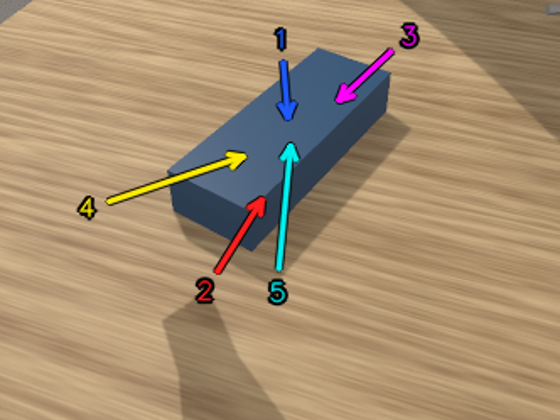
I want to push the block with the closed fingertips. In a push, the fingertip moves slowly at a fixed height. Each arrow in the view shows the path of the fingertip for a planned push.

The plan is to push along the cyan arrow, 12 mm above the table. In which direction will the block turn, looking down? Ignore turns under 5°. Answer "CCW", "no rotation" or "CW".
CW
